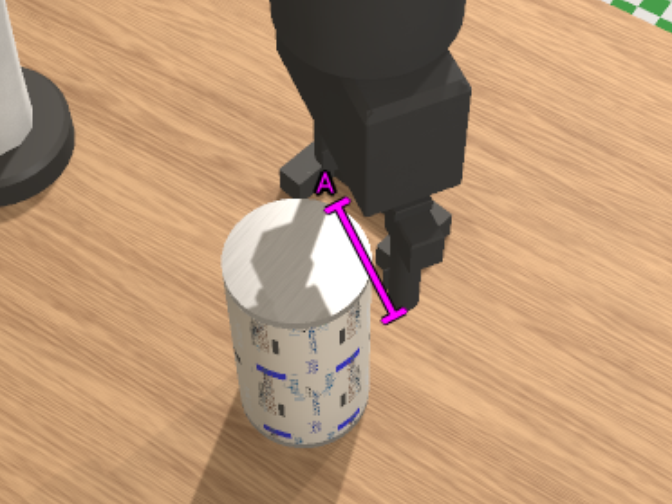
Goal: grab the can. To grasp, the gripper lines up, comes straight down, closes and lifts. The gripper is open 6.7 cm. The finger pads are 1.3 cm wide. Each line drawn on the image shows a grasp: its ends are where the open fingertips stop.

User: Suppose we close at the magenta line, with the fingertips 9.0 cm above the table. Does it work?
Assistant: No
